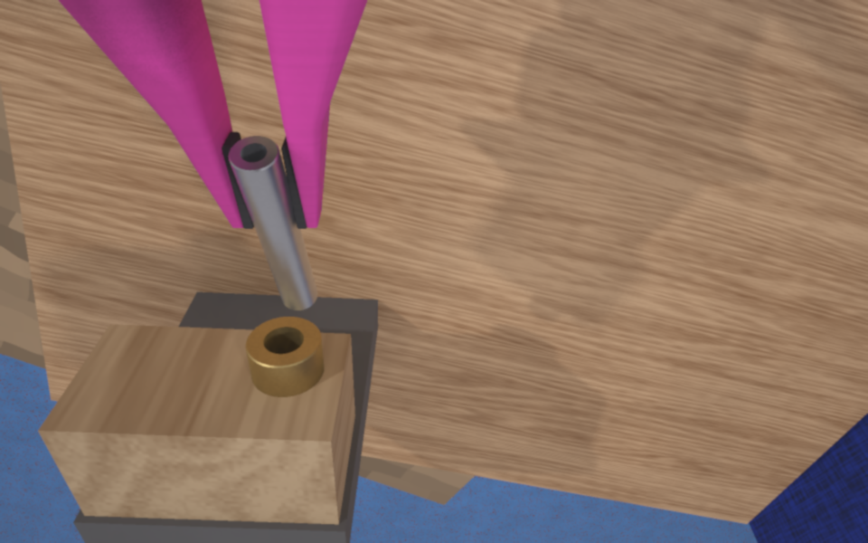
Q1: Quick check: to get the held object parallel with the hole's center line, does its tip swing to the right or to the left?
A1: left

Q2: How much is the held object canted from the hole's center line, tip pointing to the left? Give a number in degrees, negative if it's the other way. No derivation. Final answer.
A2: -6

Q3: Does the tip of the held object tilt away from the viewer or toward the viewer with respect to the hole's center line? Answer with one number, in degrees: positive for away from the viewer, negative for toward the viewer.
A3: 20

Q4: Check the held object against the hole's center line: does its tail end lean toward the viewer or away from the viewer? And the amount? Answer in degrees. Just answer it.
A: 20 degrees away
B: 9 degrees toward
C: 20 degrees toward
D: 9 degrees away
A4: C

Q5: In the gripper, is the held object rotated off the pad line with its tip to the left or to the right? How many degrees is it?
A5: left, 2 degrees

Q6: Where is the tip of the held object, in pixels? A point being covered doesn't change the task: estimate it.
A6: (299, 294)

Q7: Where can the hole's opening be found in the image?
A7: (283, 340)

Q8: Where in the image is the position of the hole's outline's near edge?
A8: (285, 353)

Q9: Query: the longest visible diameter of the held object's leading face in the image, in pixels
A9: 36 px

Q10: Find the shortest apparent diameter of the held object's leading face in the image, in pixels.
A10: 30 px

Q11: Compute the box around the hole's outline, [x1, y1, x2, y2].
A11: [263, 326, 303, 354]

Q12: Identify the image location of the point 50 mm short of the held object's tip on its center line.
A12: (262, 178)

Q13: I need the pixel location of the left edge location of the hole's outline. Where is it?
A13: (263, 343)

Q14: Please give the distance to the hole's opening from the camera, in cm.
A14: 18.6 cm

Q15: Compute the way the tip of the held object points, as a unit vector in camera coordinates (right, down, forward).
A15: [-0.03, 0.54, 0.84]

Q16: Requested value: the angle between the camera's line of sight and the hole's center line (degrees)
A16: 48 degrees

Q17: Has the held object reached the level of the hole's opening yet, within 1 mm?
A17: no

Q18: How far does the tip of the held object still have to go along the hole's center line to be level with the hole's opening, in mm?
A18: 17.2 mm

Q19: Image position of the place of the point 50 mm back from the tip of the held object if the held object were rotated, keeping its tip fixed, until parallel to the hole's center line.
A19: (280, 129)

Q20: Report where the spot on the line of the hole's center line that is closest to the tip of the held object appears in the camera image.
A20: (277, 295)

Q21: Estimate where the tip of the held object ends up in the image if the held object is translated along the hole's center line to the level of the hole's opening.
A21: (304, 338)
